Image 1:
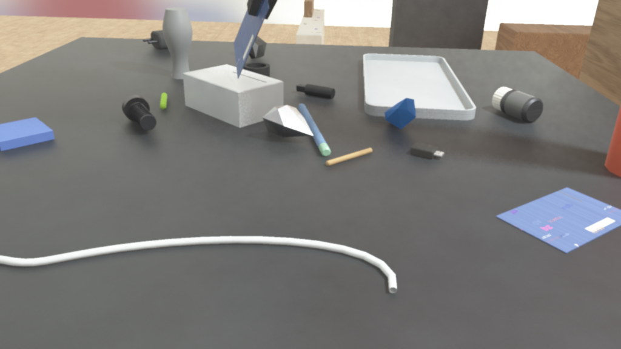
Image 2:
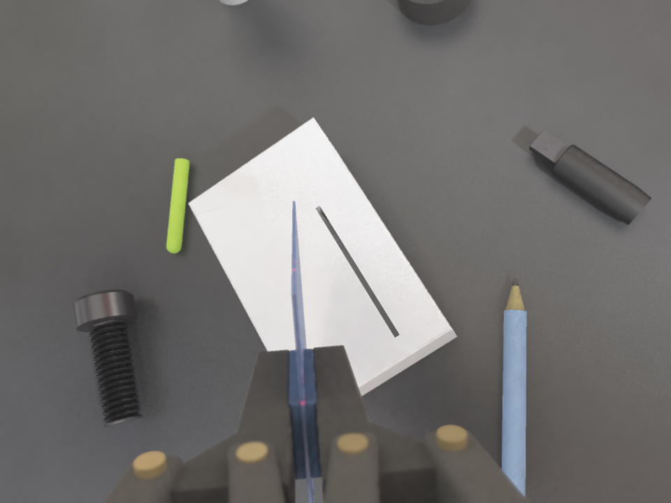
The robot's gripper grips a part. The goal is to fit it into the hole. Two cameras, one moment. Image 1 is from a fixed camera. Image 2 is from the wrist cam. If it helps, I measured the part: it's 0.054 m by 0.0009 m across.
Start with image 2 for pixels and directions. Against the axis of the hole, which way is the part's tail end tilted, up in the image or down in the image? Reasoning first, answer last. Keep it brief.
Leading end at (300, 283)
50 mm back along its center line: (302, 348)
If it were straight, that would be at (237, 252)
The difference has a component of 94.3 px down in the image
At about 4.11 px/mm, that's 94.3 / 4.11 = 22.9 mm
Its tail end leans asin(22.9 / 50) = 27° that way, so its leading end points up in the image
Answer: Down
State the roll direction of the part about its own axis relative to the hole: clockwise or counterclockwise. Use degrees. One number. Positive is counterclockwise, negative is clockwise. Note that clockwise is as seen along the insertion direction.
-30
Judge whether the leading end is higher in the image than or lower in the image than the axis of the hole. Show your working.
Leading end at (300, 283), hole at (355, 269)
Gap along the axis ≈ 19.7 mm
Pushed straight in, it lands at (317, 291)
Its miss has a component of 20.7 px down in the image
Scale that way ≈ 2.81 px/mm
Offset = 20.7 / 2.81 = 7.4 mm
Answer: Lower
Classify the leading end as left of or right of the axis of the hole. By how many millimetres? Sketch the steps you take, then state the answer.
Leading end at (300, 283), hole at (355, 269)
Gap along the axis ≈ 19.7 mm
Pushed straight in, it lands at (317, 291)
Its miss has a component of 38.7 px left
Scale that way ≈ 2.76 px/mm
Offset = 38.7 / 2.76 = 14.0 mm
Answer: Left, 14.0 mm
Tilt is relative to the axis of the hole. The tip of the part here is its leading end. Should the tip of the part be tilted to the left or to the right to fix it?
The tip should be tilted to the right.
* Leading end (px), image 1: (235, 60)
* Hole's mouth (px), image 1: (249, 77)
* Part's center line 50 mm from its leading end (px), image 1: (252, 21)
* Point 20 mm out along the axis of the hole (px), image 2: (342, 258)
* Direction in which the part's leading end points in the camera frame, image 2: [-0.07, -0.27, 0.96]
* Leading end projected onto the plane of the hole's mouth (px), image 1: (236, 79)
